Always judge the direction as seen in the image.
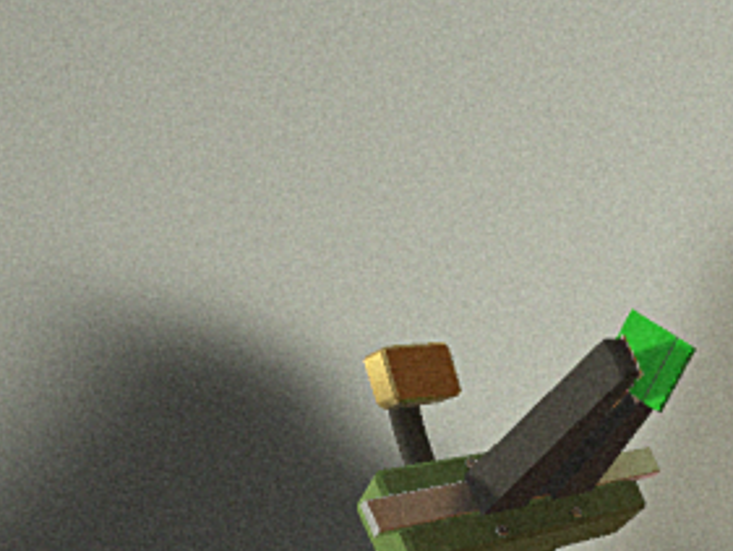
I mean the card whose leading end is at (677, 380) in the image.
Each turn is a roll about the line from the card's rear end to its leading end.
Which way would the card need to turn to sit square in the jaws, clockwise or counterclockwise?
Counterclockwise
